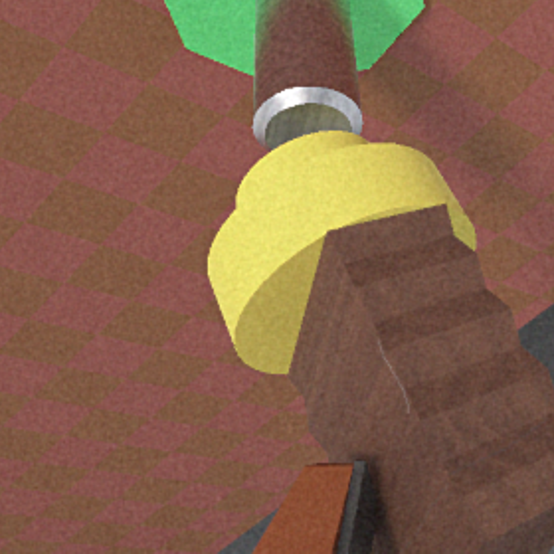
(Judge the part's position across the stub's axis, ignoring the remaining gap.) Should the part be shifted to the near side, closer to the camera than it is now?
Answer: No

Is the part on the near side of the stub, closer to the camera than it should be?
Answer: Yes

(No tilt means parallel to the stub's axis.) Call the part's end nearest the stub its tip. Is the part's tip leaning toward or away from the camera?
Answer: It's leaning toward the camera.

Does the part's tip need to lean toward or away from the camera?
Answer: It needs to lean away from the camera.

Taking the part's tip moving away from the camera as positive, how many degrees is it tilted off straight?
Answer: -2°

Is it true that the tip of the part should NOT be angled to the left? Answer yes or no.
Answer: yes
